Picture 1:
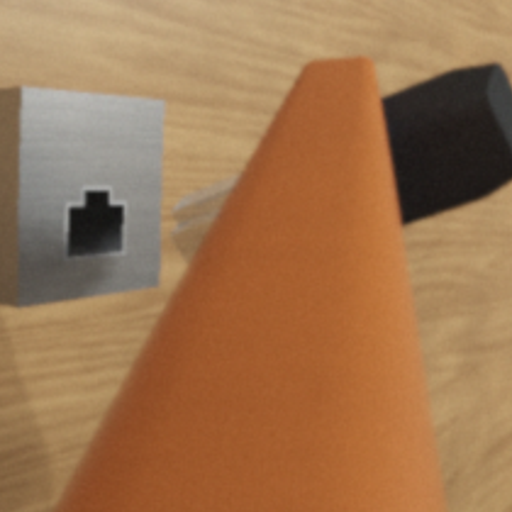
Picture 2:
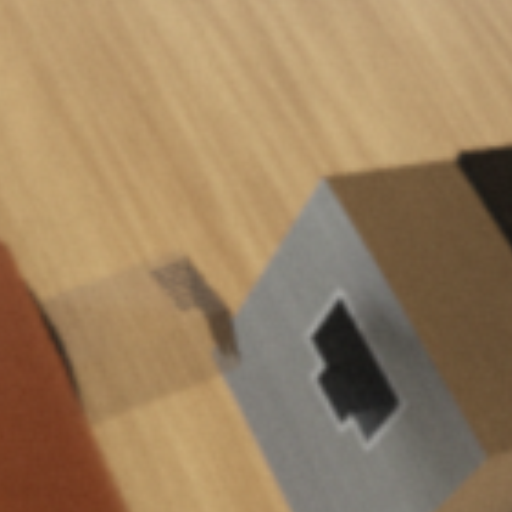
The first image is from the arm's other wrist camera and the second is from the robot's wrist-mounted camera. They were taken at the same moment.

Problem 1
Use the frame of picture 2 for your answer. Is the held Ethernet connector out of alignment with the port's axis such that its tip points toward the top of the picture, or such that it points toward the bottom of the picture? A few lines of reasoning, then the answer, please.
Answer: Tip at (211, 305)
10 mm back along its center line: (110, 344)
If it were straight, that would be at (116, 324)
The difference has a component of 17.6 px toward the bottom of the picture
At about 11.25 px/mm, that's 17.6 / 11.25 = 1.6 mm
Its rear end leans asin(1.6 / 10) = 9° that way, so its tip points toward the top of the picture
Answer: up
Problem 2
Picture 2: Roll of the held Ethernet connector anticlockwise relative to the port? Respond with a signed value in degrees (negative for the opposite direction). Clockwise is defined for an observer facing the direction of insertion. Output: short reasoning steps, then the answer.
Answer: Across its tip, its midline runs from (203, 266) to (219, 344)
Matched to the port, that would run from (213, 281) to (209, 328)
So it's rolled about 28° anticlockwise
Answer: 28
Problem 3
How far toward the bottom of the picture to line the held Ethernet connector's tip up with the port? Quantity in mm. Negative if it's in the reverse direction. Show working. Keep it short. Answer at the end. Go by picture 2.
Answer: Tip at (211, 305), port at (354, 369)
Gap along the axis ≈ 11.5 mm
Pushed straight in, it lands at (311, 286)
Its miss has a component of 90.2 px toward the top of the picture
Scale that way ≈ 10.67 px/mm
Offset = 90.2 / 10.67 = 8.5 mm
Answer: 8.5
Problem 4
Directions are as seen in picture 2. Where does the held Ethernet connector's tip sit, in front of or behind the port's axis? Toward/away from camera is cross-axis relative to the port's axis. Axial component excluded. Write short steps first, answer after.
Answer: Picture 2: tip at (211, 305), port at (354, 369)
Picture 1: tip at (195, 234), port at (96, 229)
Let g be the gap along the axis, d the offset away from picture 2's camera, and s the offset downward in picture 2
s ≈ -8.5 mm
In picture 2 it looks 11.3 mm out along the axis: 0.8 g + 0.6 d + 0.02 s = 11.3
In picture 1 it looks -0.6 mm across the axis (down is positive): -0.93 d - 0.36 s = -0.6
Solving: g = 11.4 mm, d = 3.9 mm
Answer: behind
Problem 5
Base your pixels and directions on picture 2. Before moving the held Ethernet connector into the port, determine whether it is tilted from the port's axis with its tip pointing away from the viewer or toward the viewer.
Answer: toward
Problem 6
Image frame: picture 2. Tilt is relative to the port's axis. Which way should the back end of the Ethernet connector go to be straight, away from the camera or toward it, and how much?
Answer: Toward the camera, 19 degrees.
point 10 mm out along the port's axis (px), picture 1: (147, 234)
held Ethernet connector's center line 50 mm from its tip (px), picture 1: (506, 117)
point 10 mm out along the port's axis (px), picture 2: (267, 389)
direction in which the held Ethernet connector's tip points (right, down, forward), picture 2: [0.93, -0.36, 0.04]
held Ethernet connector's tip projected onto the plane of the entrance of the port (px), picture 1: (137, 229)
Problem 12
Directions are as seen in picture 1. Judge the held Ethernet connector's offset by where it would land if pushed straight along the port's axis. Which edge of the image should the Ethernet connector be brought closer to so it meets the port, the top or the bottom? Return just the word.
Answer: bottom
